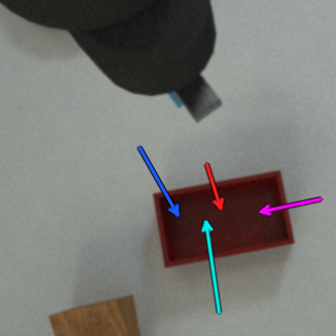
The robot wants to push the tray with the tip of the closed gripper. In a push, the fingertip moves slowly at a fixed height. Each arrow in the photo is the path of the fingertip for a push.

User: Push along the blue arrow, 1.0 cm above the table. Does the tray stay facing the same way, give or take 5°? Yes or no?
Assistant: No
